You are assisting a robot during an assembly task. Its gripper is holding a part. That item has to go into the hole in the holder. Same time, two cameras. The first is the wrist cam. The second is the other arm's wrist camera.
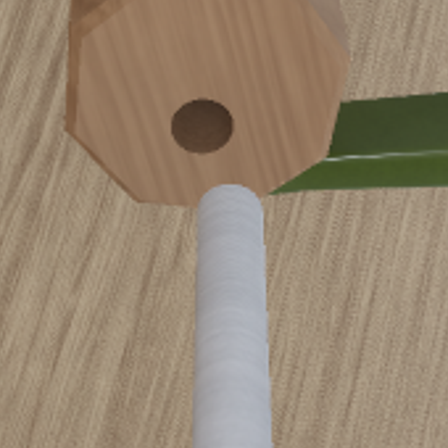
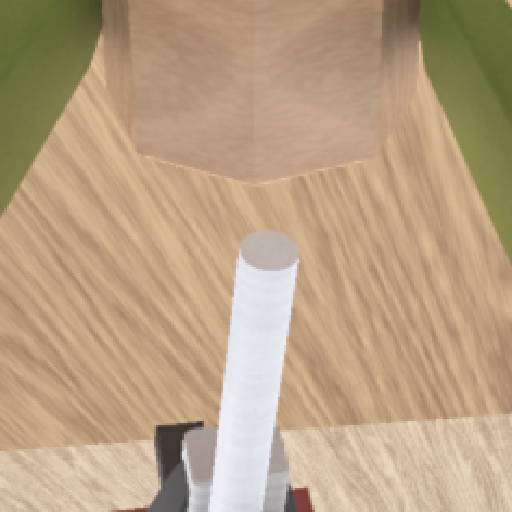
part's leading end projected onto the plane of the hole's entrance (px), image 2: x=268, y=107
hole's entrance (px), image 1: x=202, y=126
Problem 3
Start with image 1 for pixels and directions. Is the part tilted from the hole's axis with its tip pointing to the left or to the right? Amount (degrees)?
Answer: right, 2°
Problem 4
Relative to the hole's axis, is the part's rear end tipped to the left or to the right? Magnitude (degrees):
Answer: left, 2°
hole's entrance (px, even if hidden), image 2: x=290, y=93
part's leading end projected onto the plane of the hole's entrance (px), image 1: x=220, y=104
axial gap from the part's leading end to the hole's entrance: 2.15 cm
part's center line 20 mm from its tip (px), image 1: x=230, y=319
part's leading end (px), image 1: x=229, y=213
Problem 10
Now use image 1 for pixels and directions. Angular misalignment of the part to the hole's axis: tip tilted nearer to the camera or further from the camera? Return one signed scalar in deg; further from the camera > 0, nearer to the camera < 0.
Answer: 6
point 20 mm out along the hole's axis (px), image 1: x=208, y=227
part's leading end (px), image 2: x=269, y=250
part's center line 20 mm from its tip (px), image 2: x=254, y=365
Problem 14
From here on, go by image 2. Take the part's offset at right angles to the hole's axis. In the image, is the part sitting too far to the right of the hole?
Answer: No
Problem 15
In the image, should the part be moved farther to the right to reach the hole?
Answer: Yes
